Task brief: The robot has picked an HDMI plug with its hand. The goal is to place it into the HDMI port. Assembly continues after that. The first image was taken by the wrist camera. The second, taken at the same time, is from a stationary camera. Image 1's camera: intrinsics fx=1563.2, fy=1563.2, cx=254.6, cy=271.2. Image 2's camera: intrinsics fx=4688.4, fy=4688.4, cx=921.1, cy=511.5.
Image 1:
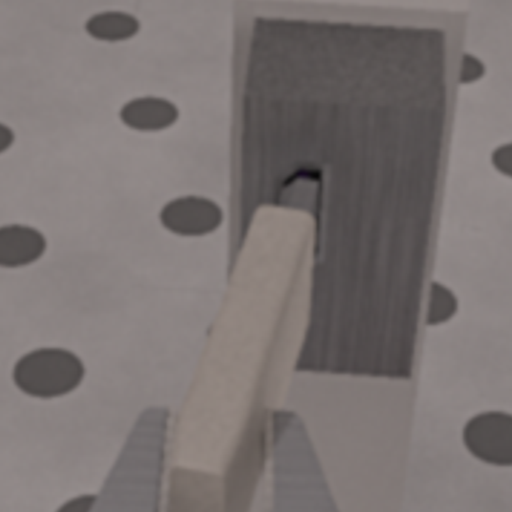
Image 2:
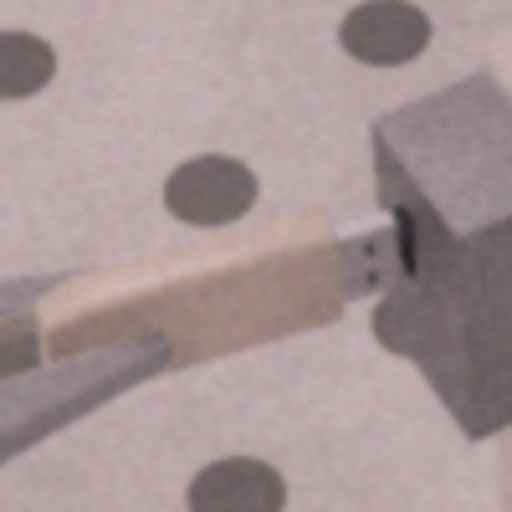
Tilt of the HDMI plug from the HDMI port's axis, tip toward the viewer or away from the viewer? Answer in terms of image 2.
toward
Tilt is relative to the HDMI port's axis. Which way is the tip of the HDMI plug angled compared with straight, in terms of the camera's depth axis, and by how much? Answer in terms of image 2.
Toward the camera, 5°
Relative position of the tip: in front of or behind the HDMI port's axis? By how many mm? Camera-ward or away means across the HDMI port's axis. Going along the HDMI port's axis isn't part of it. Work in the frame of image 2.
0.1 mm behind
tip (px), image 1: (299, 221)
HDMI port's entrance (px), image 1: (300, 213)
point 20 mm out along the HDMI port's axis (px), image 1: (291, 319)
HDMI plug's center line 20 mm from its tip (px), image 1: (263, 324)
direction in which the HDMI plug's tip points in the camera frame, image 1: [0.23, -0.64, 0.74]
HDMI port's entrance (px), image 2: (404, 238)
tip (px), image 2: (394, 243)
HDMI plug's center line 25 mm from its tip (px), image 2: (223, 295)
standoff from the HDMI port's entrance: 1.5 mm
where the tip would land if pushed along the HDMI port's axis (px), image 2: (404, 239)
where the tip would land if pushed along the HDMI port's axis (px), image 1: (300, 213)
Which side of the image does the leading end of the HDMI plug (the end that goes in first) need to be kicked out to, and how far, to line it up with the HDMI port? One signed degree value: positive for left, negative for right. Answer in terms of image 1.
9°
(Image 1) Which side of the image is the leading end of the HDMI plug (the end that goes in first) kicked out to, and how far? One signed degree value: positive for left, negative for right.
-9°
